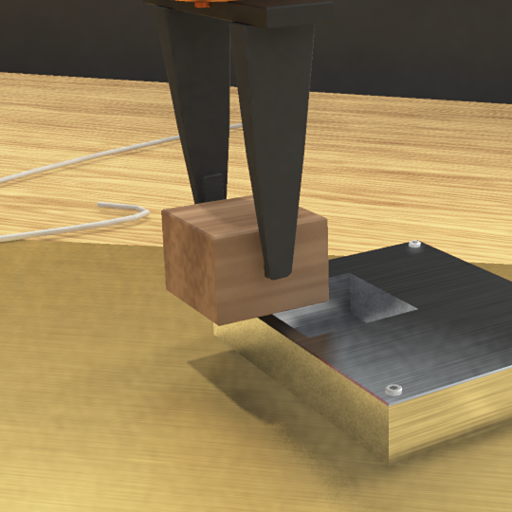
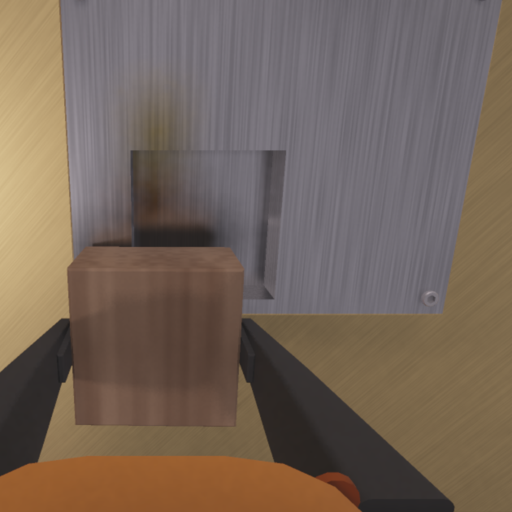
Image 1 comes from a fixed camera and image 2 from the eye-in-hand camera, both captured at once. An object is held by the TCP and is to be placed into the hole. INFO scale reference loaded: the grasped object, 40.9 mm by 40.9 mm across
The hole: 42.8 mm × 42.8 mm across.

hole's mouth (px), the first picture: (330, 303)
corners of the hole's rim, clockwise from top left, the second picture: (130, 150), (286, 150), (274, 299), (132, 299)
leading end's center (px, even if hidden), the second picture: (157, 315)
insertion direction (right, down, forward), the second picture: [0.00, -0.32, 0.95]
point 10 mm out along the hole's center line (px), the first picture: (330, 275)
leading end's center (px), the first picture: (246, 296)
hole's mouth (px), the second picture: (205, 228)
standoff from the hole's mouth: 3.5 mm
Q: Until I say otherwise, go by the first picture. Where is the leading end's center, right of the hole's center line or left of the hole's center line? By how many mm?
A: left, 28.8 mm
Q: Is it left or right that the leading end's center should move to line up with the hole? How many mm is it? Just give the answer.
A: right, 28.8 mm
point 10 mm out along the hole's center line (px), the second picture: (209, 234)
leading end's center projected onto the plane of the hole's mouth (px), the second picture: (157, 311)
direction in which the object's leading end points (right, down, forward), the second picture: [0.02, -0.30, 0.95]
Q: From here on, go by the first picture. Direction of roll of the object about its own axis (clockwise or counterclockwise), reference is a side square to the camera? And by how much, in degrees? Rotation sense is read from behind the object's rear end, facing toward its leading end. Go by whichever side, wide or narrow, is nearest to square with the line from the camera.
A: counterclockwise, 27 deg
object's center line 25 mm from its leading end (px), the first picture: (243, 225)
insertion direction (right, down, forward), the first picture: [0.01, 0.95, 0.31]
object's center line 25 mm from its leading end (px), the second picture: (155, 345)
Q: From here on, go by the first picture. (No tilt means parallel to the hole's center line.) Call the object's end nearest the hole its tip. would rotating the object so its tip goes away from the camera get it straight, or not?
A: yes
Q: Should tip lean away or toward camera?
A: away
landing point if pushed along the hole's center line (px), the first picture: (246, 306)
